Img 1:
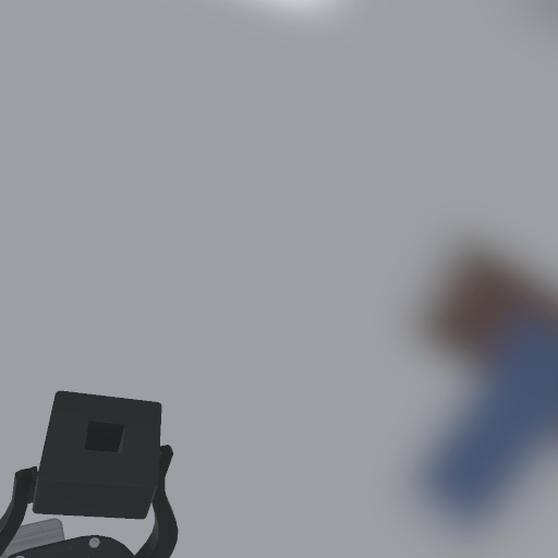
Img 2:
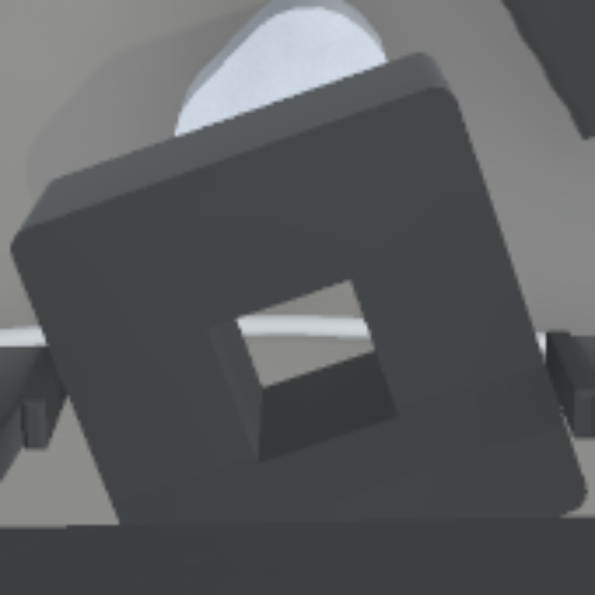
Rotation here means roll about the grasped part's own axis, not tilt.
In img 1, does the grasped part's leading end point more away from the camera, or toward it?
toward
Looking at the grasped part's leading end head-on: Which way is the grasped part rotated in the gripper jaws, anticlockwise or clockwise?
clockwise
